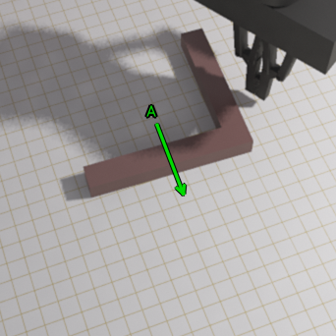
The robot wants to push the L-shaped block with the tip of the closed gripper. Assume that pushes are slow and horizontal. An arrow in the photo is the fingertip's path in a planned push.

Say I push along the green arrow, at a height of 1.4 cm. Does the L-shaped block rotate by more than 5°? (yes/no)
yes
